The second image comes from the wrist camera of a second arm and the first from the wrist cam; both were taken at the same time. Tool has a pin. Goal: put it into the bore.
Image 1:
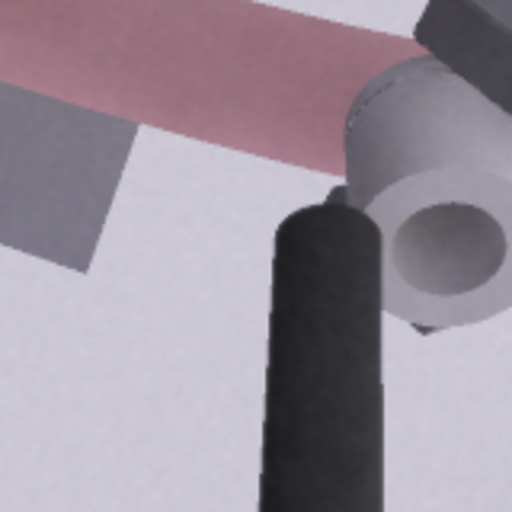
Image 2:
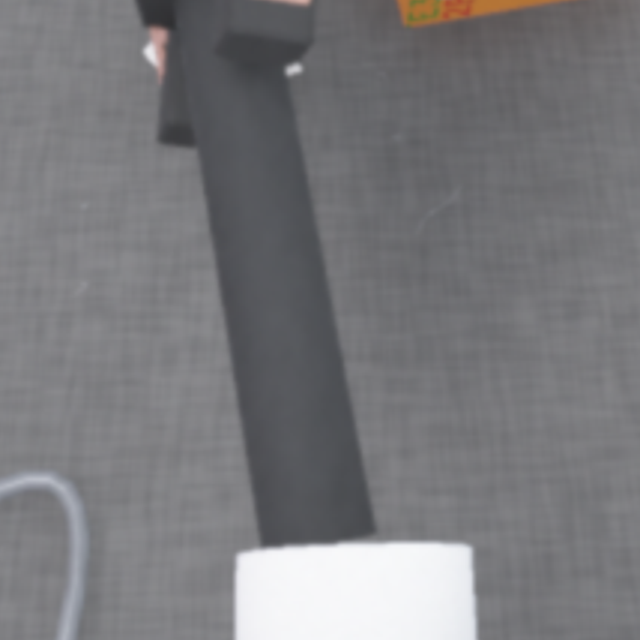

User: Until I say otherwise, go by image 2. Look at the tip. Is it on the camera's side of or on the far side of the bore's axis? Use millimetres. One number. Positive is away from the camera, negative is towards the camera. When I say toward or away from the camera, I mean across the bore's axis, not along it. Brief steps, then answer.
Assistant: Image 2: tip at [320, 546], bore at [353, 552]
Image 1: tip at [328, 242], bore at [448, 249]
Let g be the gap along the axis, d the offset away from image 2's camera, and s the offset to the right in image 2
s ≈ -3.0 mm
In image 2 it looks 0.6 mm out along the axis: 1.0 g - 0.05 d = 0.6
In image 1 it looks -11.9 mm across the axis (right is positive): -0.85 d + 0.53 s = -11.9
Solving: g = 1.2 mm, d = 12.1 mm
Answer: 12.1
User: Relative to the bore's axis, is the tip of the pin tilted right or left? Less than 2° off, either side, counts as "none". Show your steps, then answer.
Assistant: Tip at [320, 546]
30 mm back along its center line: [265, 235]
If it were straight, that would be at [315, 232]
The difference has a component of 50.2 px left
At about 9.54 px/mm, that's 50.2 / 9.54 = 5.3 mm
Its back end leans asin(5.3 / 30) = 10° that way, so its tip points right
Answer: right
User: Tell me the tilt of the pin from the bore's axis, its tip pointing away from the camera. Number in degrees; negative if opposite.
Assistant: 2
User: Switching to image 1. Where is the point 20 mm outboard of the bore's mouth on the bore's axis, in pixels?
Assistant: [464, 372]
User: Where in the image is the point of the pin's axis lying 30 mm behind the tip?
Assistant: [321, 474]
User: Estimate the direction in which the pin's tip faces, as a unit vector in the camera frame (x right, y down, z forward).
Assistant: [0.11, -0.74, 0.67]
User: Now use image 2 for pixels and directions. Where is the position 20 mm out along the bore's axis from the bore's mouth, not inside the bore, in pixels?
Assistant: [347, 315]
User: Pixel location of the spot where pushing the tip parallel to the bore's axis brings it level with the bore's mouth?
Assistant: [320, 560]
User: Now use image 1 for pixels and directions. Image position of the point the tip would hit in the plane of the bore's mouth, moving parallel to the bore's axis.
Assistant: [328, 236]
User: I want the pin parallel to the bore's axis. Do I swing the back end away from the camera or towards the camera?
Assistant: towards
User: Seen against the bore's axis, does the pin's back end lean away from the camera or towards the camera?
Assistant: away
